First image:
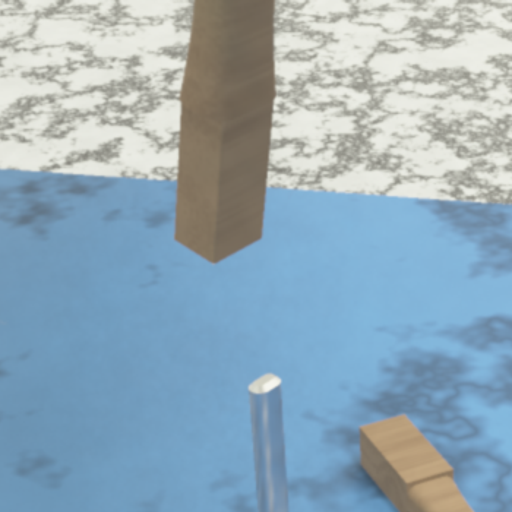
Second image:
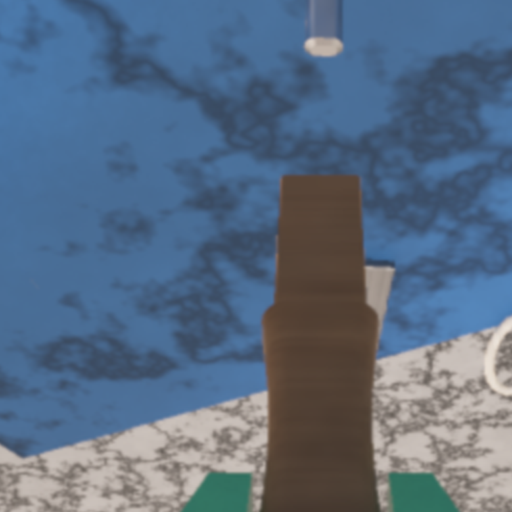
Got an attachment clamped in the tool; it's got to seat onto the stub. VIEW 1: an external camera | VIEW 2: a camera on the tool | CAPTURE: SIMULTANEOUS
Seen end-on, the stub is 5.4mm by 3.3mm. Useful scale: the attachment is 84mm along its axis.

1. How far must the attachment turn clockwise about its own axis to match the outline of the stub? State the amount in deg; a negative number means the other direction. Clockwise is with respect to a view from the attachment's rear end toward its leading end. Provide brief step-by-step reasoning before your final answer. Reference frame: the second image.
Across its leading end, its midline runs from (281, 198) to (359, 198)
Matched to the stub, that would run from (281, 198) to (359, 198)
So it's rolled about 0°
Final answer: 0
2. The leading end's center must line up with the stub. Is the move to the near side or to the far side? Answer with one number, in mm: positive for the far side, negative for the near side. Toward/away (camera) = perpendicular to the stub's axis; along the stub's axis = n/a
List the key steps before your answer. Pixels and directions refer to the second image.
The second image: leading end at (320, 198), stub at (323, 50)
The first image: leading end at (218, 239), stub at (264, 379)
Let g be the gap along the axis, d the offset away from the second image's camera, and s the offset to the right in the second image
s ≈ 0.1 mm
In the second image it looks 19.2 mm out along the axis: 0.65 g + 0.76 d = 19.2
In the first image it looks -5.1 mm across the axis (right is positive): -0.69 d - 0.72 s = -5.1
Solving: g = 21.0 mm, d = 7.3 mm
Final answer: -7.3
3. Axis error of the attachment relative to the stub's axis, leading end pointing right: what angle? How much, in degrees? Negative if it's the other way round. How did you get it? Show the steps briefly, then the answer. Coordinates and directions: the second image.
Leading end at (320, 198)
30 mm back along its center line: (320, 372)
If it were straight, that would be at (315, 406)
The difference has a component of 4.1 px right
At about 9.34 px/mm, that's 4.1 / 9.34 = 0.4 mm
Its rear end leans asin(0.4 / 30) = 1° that way, so its leading end points left
Final answer: -1
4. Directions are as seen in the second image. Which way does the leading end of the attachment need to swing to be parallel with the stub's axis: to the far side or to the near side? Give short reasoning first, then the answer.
If it were straight, the attachment would be seen about 49° from end-on
It's seen about 38° from end-on
Its rear end leans 49 - 38 = 11° to the near side, so its leading end points to the far side
Final answer: near side
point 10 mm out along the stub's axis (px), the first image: (260, 321)
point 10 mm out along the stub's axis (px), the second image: (322, 100)
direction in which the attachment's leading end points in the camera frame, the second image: [-0.01, -0.57, 0.82]
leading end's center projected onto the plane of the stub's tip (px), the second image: (323, 89)
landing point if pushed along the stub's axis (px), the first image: (228, 364)
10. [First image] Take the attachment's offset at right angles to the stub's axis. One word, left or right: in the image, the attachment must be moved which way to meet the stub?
right
